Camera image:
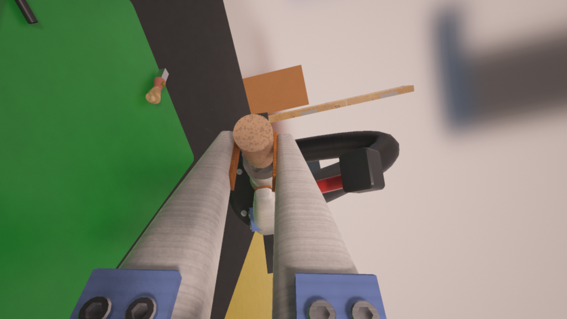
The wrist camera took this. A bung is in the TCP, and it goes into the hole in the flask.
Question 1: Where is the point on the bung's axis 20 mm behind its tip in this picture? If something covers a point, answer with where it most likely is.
[256, 142]
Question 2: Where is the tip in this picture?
[260, 155]
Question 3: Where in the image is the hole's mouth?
[262, 160]
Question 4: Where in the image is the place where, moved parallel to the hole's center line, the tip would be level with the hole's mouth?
[262, 160]
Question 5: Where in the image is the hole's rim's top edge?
[262, 146]
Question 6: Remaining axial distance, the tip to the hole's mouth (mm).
Hard to tell from nearly end-on: roughly 3 to 17 mm. A look from the side would help.
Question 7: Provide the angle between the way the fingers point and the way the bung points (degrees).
58.5°
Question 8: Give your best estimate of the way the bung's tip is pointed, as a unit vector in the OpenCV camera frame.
[0.01, 0.24, 0.97]
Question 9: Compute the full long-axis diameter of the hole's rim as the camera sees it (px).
28 px
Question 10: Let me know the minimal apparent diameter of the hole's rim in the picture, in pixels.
27 px
